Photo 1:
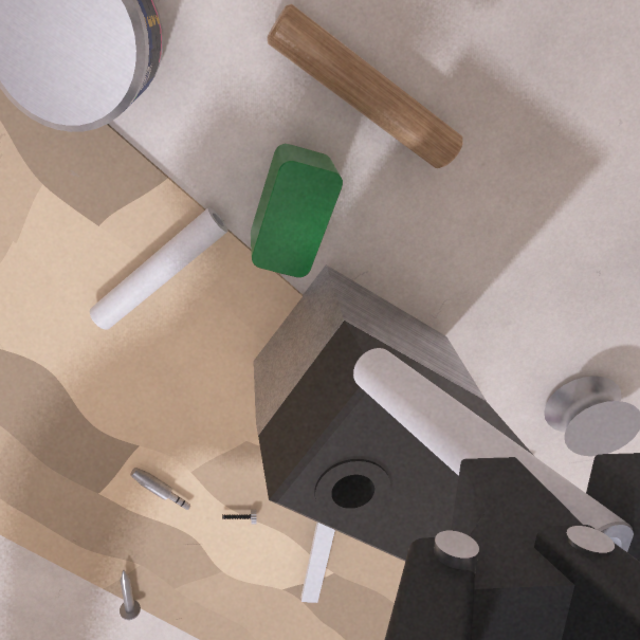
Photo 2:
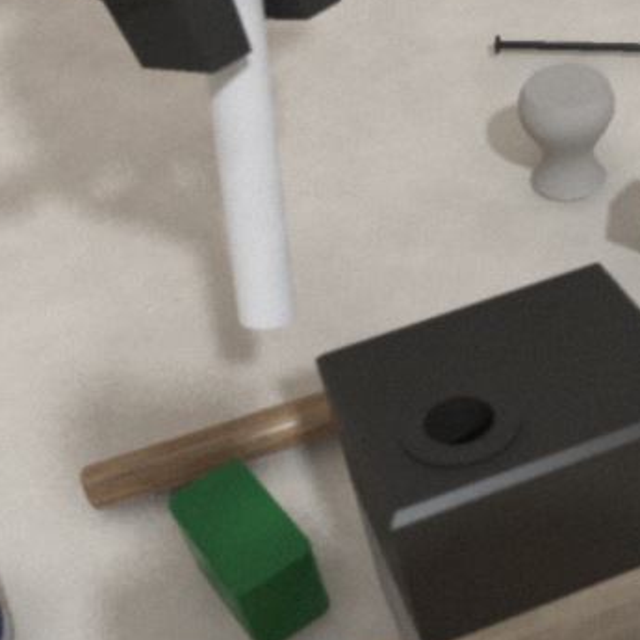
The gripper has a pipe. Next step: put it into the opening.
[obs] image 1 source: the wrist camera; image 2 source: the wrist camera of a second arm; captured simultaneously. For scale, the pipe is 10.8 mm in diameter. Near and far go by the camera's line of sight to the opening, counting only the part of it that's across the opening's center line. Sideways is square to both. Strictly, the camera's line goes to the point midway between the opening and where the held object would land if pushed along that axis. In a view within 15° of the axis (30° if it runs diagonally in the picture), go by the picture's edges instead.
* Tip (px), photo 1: (373, 368)
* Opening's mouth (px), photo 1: (353, 491)
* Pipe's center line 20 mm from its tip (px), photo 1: (424, 409)
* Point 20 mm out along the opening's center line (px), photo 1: (372, 545)
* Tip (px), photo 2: (268, 317)
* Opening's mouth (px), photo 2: (459, 420)
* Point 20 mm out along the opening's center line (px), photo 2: (440, 327)
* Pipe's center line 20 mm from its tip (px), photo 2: (255, 214)
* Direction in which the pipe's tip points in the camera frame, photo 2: [0.02, 0.88, 0.48]
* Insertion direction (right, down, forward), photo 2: [0.14, 0.74, 0.65]
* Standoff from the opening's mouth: 7.4 mm
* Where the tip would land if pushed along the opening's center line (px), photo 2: (278, 348)
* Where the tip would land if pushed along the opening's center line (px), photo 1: (365, 354)
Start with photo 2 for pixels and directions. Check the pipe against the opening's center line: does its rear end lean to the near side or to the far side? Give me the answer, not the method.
Far side
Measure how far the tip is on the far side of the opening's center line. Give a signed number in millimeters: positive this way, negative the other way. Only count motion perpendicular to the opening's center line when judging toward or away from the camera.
+34.0
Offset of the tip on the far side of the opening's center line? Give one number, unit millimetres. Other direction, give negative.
+34.0
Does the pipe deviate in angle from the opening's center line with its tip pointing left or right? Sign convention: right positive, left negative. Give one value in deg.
-9.1
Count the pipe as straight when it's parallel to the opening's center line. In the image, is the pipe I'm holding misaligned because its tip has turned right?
No
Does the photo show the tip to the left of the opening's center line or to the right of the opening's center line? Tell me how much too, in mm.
28.3 mm left
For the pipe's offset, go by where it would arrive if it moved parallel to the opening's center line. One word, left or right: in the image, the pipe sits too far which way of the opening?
left
